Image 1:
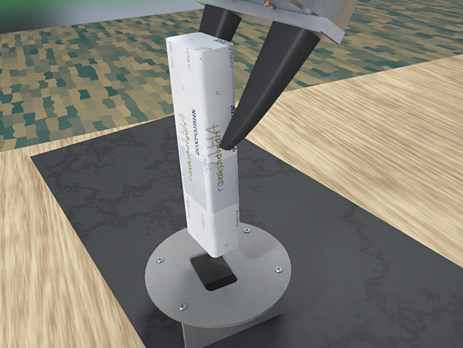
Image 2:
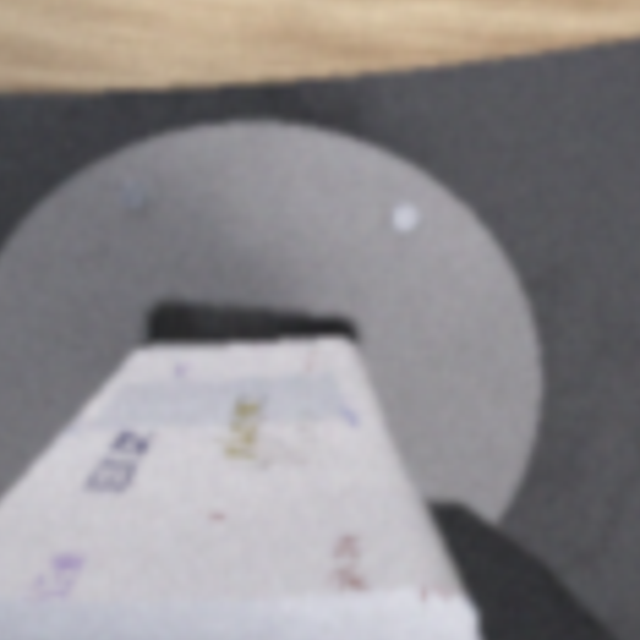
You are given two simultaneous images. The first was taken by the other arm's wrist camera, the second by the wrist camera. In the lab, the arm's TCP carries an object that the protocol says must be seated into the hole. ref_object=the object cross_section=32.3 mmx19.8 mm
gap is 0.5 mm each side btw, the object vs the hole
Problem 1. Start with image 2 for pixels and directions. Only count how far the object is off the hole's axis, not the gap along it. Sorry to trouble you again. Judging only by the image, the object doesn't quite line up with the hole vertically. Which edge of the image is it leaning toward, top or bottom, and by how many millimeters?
Bottom, 2 mm
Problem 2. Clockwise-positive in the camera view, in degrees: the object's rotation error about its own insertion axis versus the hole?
-9°
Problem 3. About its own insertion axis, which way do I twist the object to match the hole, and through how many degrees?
Clockwise, through 9 degrees.
